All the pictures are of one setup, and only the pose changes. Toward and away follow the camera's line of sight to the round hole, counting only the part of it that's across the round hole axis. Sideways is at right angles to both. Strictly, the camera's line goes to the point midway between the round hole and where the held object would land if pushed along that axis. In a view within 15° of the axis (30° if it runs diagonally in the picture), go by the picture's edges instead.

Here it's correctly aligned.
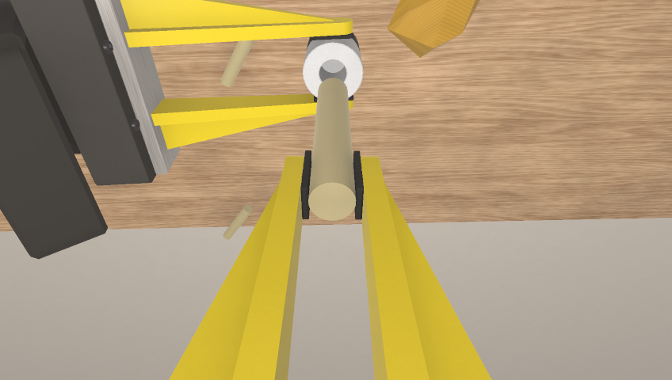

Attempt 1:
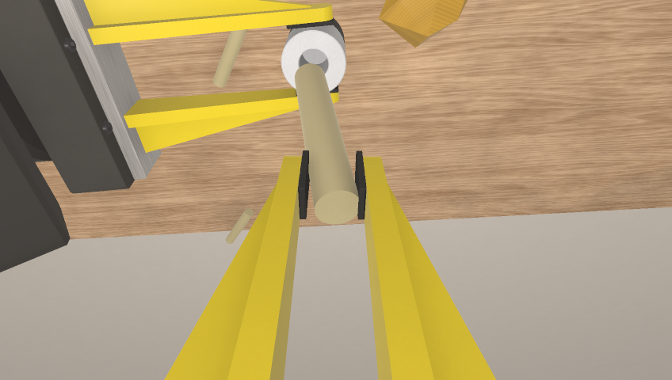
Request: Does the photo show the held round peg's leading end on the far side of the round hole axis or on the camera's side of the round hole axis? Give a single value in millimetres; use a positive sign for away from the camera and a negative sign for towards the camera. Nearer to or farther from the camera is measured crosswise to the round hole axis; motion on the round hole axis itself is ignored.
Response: 1

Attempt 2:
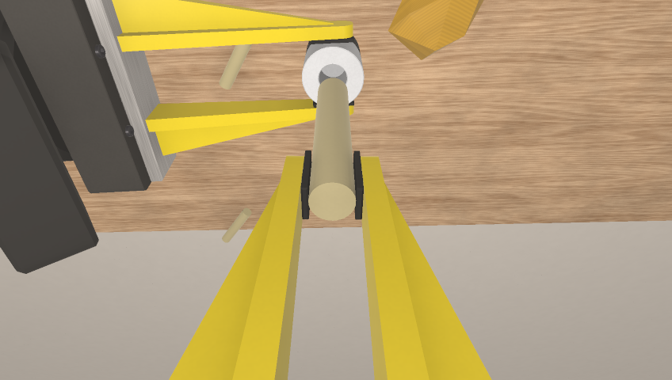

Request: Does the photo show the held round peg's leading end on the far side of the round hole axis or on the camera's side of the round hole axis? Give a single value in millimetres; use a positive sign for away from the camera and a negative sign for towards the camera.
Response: 0

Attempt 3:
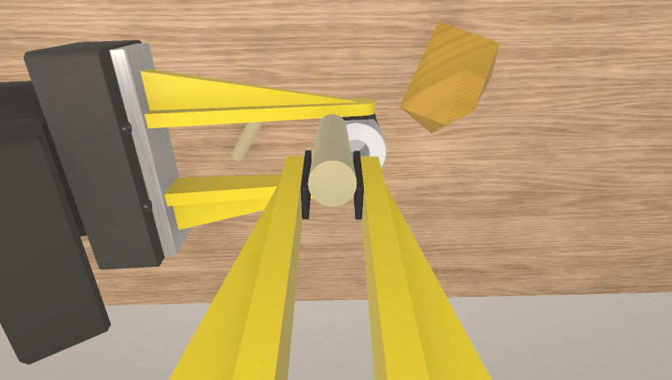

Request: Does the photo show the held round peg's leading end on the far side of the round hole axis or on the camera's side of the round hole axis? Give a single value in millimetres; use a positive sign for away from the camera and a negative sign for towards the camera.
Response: -12

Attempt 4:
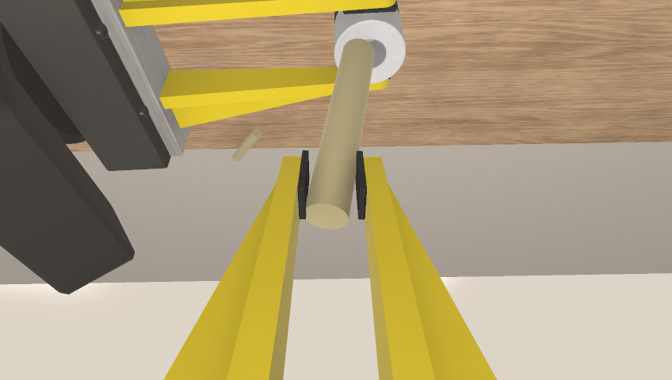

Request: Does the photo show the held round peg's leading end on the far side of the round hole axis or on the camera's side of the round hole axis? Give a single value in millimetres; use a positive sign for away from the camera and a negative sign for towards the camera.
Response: -2

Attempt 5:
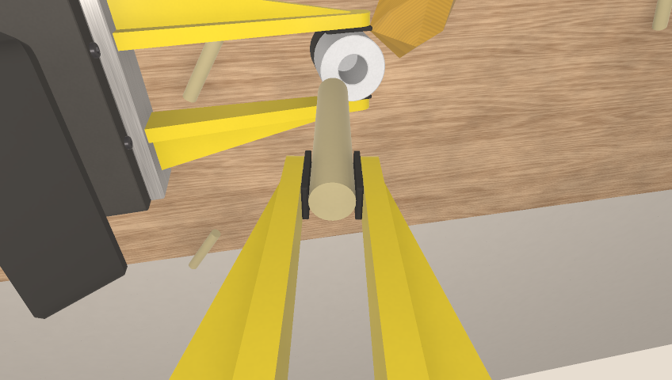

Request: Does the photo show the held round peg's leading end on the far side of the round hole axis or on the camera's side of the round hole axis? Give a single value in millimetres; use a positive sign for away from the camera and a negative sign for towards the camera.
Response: 1

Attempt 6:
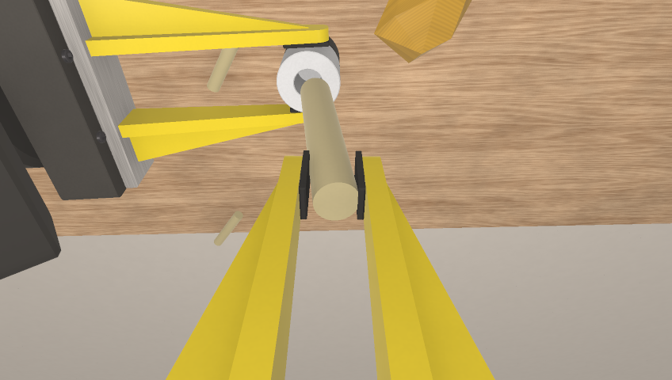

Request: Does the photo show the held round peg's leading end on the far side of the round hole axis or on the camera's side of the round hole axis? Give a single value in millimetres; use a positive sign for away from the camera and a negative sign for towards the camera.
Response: -1

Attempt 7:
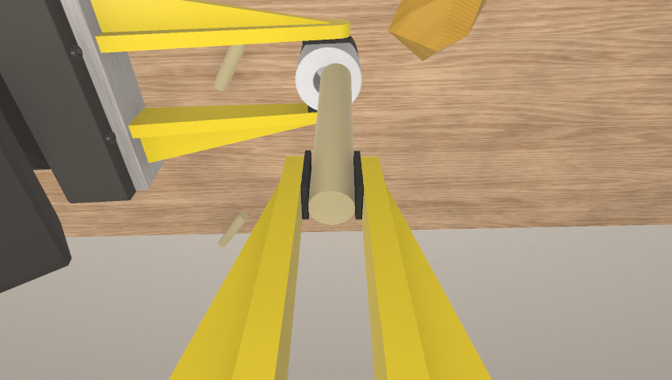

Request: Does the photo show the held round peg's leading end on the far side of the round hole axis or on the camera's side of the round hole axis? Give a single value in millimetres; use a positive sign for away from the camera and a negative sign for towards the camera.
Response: -3
